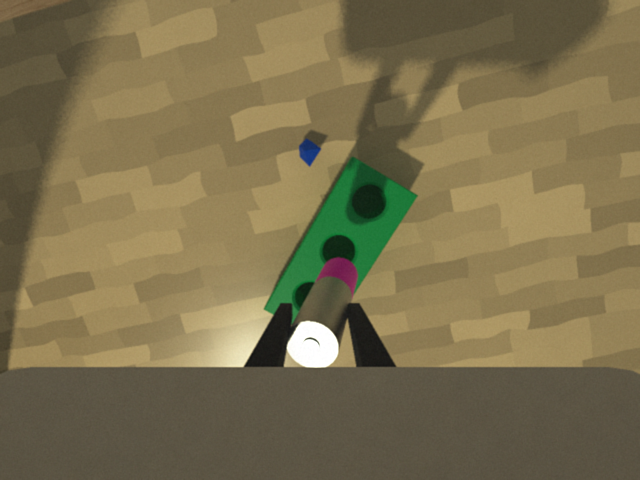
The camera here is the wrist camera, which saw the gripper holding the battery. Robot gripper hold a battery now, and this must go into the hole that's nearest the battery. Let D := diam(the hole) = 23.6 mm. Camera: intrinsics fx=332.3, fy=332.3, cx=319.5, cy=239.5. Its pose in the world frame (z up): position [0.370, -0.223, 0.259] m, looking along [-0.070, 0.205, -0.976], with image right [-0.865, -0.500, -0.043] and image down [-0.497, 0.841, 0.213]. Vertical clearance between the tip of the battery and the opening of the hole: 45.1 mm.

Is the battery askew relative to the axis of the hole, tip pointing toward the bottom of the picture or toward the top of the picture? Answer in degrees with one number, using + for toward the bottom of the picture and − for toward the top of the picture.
-5
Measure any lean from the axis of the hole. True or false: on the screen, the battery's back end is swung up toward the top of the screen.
False
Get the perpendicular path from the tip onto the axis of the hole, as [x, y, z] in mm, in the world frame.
[1.0, -1.7, 0.0]
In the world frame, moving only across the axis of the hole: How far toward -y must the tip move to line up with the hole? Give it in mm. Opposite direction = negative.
2
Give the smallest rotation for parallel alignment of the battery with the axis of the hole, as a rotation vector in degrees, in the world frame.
[9, -6, 0]
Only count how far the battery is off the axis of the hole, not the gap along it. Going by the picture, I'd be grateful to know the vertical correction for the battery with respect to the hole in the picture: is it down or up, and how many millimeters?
Up, 2 mm
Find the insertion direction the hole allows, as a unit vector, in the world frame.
[0.00, 0.00, -1.00]
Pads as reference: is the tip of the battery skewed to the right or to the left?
right
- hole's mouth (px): [338, 251]
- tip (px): [339, 274]
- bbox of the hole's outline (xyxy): [322, 235, 355, 267]
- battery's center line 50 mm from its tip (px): [322, 318]
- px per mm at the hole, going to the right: 1.4
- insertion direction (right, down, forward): [0.04, -0.21, 0.98]
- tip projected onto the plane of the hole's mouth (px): [338, 254]
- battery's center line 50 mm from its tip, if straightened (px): [341, 310]
